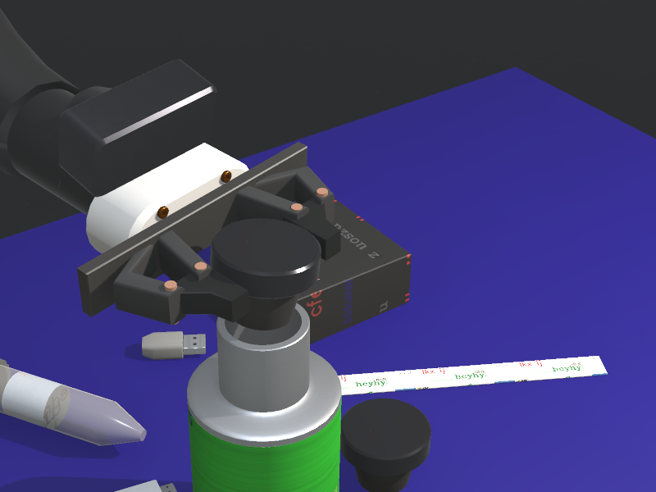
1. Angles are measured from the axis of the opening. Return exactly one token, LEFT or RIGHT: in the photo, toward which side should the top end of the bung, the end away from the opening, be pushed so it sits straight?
LEFT

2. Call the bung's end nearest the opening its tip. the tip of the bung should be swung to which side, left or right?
right

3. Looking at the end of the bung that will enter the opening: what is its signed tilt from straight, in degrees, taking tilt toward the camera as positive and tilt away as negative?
3°

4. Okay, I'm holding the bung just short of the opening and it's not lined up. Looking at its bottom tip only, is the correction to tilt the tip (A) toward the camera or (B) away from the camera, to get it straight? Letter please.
B

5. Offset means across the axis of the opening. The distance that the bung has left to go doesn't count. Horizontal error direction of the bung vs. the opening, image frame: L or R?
L
